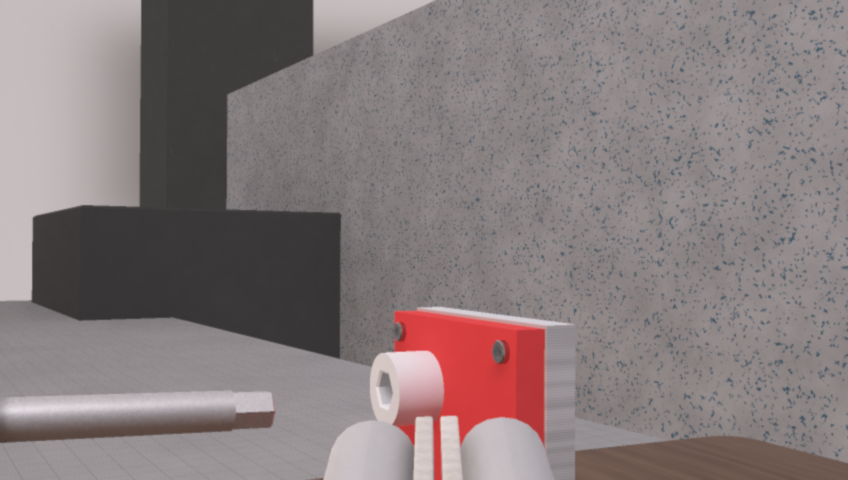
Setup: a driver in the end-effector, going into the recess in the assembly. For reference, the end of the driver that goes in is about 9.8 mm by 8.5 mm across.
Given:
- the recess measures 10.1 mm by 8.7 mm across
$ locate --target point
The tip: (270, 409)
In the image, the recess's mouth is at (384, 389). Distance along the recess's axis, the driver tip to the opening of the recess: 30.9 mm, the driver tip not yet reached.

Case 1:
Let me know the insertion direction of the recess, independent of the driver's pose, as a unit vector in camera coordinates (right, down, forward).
[0.89, 0.01, 0.45]

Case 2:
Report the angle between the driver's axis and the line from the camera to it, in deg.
73°

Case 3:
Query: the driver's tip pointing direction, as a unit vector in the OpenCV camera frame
[0.89, 0.05, 0.45]

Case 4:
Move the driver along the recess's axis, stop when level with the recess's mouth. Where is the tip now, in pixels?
(383, 400)

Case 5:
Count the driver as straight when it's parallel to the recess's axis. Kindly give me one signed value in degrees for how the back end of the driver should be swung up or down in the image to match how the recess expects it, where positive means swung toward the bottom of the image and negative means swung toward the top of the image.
+2°

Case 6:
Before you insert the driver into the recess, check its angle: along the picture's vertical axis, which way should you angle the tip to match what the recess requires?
Up

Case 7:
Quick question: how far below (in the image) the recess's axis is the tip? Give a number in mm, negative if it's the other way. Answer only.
2.8

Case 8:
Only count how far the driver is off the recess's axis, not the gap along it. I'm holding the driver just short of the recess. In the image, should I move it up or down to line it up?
up

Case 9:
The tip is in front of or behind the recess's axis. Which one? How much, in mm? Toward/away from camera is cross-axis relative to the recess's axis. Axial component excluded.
behind, 0.7 mm
